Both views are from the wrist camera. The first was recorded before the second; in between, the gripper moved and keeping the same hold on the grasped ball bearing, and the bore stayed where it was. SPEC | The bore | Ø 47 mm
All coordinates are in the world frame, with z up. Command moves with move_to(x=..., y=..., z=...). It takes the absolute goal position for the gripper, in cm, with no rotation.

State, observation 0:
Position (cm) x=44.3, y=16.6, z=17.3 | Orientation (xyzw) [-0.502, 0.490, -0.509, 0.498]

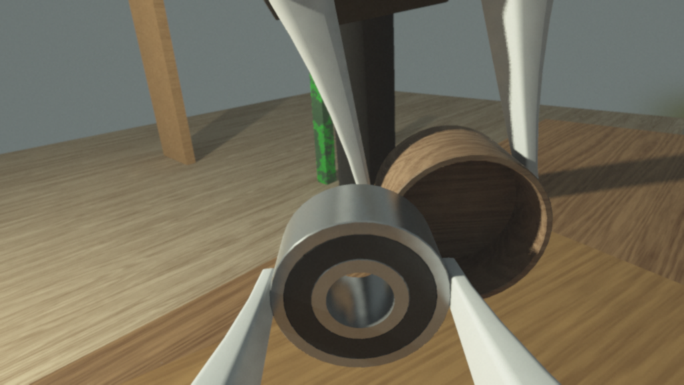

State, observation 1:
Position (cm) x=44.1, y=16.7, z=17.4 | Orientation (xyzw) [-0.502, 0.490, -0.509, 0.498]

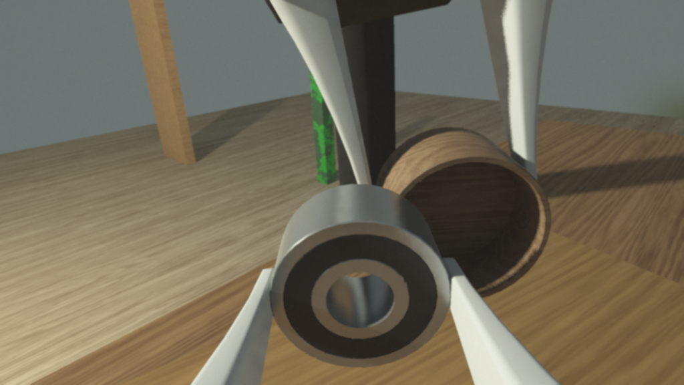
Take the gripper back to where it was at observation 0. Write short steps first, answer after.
Now at x=44.1, y=16.7, z=17.4
Move by x=0.2, y=-0.1, z=-0.1
x: 44.1 + 0.2 = 44.3
y: 16.7 - 0.1 = 16.6
z: 17.4 - 0.1 = 17.3
Final answer: move_to(x=44.3, y=16.6, z=17.3)
